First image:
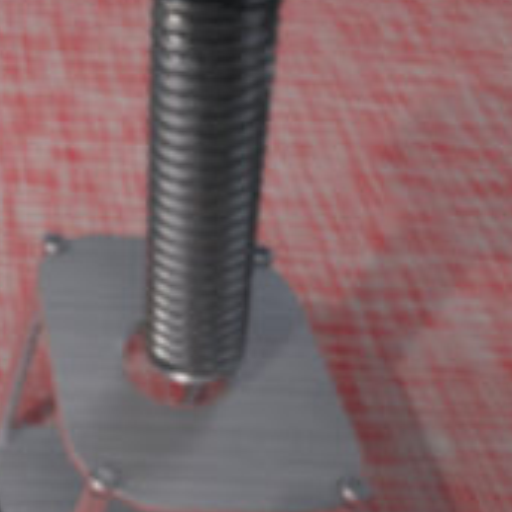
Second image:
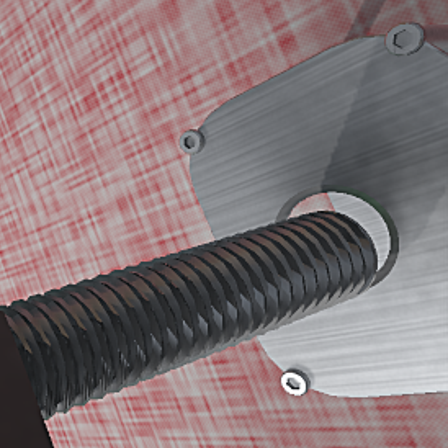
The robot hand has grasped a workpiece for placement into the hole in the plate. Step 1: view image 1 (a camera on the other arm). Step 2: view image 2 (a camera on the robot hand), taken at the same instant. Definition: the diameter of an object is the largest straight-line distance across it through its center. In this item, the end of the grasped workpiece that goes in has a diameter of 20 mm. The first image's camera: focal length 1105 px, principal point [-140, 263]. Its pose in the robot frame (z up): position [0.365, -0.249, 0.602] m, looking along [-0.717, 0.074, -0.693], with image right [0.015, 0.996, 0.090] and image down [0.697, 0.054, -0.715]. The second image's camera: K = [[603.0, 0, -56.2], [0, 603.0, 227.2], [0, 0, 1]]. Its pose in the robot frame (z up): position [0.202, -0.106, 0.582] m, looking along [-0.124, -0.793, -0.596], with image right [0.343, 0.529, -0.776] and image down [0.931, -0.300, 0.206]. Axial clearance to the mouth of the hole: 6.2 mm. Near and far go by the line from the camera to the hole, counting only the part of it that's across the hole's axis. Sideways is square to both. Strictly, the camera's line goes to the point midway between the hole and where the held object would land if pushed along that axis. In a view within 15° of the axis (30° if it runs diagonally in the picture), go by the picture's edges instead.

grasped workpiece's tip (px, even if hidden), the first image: [193, 350]
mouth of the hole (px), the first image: [174, 361]
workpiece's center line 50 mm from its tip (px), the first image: [206, 147]
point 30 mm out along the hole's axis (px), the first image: [220, 257]
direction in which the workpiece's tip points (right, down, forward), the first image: [0.15, 0.75, 0.64]
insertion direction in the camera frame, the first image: [-0.09, 0.72, 0.69]
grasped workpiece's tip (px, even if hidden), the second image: [332, 253]
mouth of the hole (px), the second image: [331, 240]
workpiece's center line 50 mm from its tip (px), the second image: [151, 316]
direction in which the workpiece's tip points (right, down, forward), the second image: [0.90, -0.21, 0.38]
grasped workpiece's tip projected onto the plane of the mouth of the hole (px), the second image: [343, 247]
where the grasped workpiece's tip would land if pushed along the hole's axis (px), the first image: [184, 370]
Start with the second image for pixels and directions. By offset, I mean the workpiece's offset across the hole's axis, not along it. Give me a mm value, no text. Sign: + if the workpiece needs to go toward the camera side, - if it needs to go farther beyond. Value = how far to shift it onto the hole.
-0.9
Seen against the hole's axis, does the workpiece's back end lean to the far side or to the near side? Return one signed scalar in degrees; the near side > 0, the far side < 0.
-12
